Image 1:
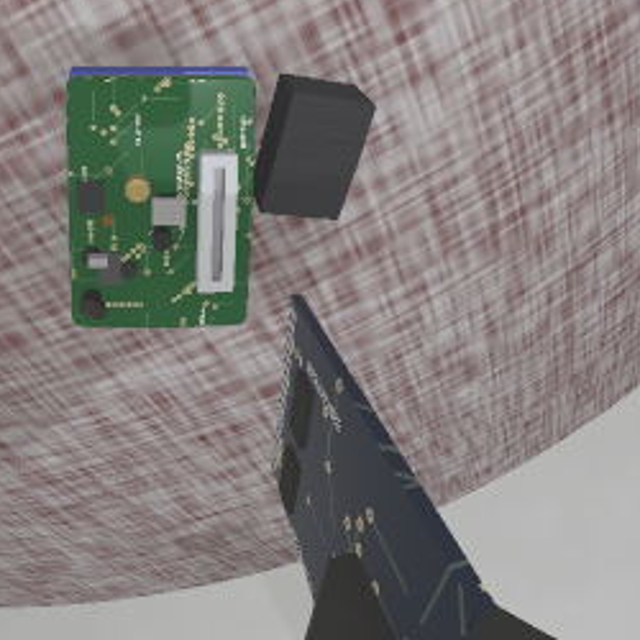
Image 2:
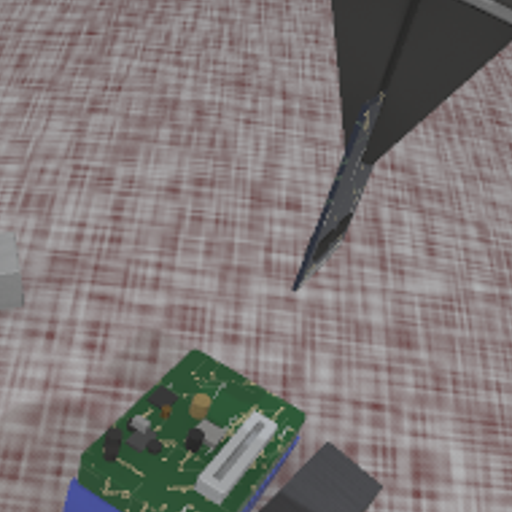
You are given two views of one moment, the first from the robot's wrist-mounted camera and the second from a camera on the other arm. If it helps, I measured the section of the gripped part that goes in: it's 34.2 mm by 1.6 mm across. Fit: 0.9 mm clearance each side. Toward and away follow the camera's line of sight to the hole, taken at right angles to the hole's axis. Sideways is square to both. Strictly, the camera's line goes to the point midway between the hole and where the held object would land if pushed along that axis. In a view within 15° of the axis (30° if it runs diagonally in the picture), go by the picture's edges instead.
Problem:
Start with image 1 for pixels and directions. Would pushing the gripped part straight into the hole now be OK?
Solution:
Yes. It's lined up and straight, so slide it straight in.
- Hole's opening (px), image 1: [218, 226]
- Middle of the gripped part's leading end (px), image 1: [285, 386]
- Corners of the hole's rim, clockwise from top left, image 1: [213, 167], [225, 167], [221, 281], [210, 282]
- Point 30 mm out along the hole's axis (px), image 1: [234, 265]
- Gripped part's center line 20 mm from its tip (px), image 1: [318, 465]
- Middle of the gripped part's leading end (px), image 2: [317, 267]
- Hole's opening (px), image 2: [240, 449]
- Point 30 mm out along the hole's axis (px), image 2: [264, 392]
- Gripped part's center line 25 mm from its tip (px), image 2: [345, 196]
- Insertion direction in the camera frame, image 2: [-0.21, 0.68, 0.71]
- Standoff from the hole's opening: 83.0 mm
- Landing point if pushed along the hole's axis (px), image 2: [241, 449]
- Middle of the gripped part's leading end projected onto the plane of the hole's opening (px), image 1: [218, 225]
